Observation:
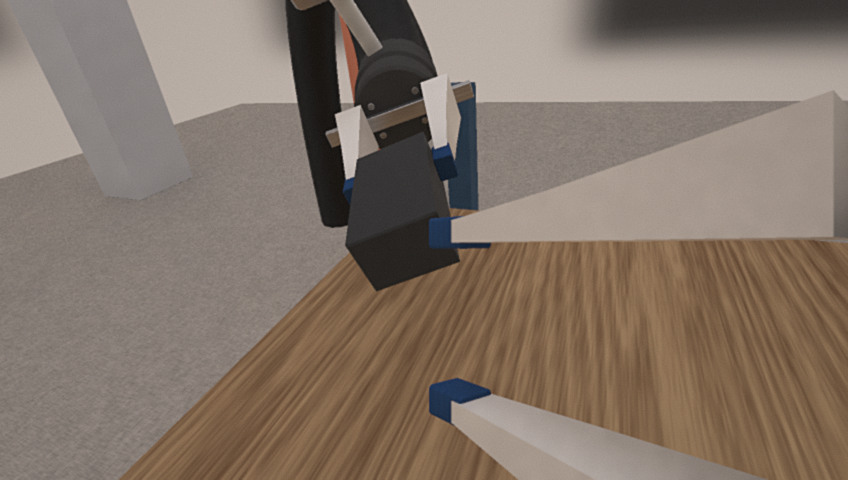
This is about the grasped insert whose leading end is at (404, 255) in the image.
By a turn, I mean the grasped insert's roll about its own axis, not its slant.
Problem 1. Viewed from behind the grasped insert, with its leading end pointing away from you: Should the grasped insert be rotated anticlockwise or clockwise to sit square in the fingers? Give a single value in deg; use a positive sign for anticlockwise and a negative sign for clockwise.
3
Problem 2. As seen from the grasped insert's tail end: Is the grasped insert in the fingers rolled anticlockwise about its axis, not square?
No
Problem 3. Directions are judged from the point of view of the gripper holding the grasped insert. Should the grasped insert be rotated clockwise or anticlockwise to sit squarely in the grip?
Anticlockwise
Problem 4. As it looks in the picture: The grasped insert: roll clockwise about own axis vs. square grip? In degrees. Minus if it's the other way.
-3
